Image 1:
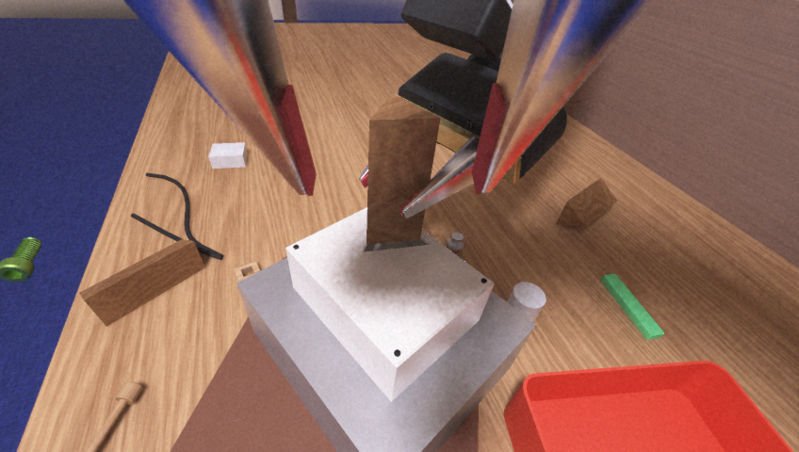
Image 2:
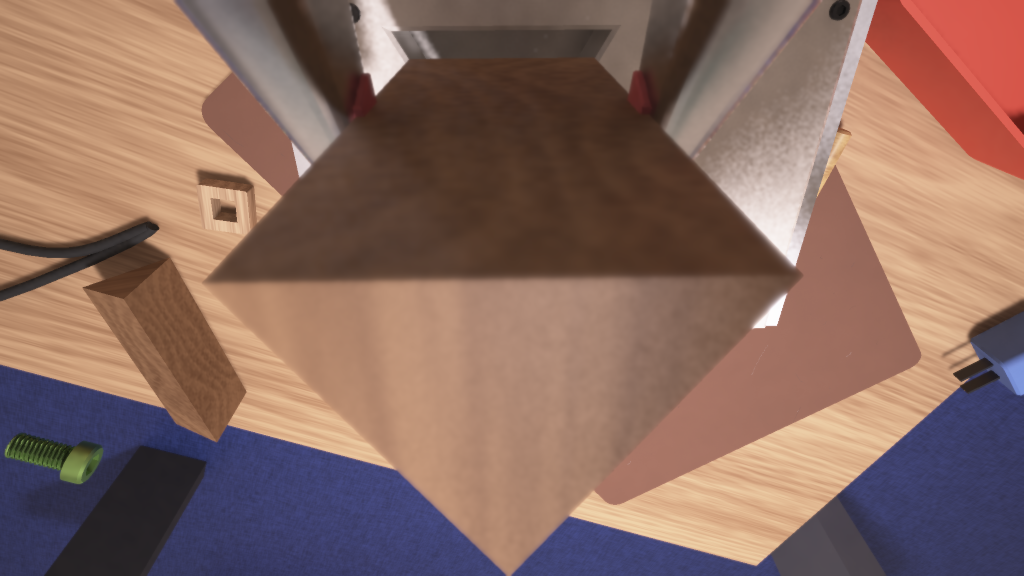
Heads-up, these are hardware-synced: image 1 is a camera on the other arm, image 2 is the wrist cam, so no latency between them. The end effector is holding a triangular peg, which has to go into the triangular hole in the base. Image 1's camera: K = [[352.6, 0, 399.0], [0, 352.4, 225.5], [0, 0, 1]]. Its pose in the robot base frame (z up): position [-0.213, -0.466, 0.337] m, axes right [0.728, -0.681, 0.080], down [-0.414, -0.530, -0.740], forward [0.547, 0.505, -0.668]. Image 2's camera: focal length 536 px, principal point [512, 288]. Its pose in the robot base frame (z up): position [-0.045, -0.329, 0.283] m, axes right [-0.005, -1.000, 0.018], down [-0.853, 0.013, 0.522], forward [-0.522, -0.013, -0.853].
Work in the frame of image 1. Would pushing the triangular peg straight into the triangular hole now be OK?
Yes. It's lined up and straight, so guide it straight in.
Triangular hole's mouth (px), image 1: [392, 234]
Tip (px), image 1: [390, 231]
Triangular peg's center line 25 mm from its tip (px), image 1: [392, 205]
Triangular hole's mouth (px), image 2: [502, 97]
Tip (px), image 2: [502, 112]
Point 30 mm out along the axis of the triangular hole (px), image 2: [503, 132]
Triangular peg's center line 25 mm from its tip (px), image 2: [503, 144]
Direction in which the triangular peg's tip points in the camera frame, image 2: [-0.02, -0.52, 0.85]
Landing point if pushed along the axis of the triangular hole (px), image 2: [502, 108]
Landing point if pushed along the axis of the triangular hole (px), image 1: [390, 235]
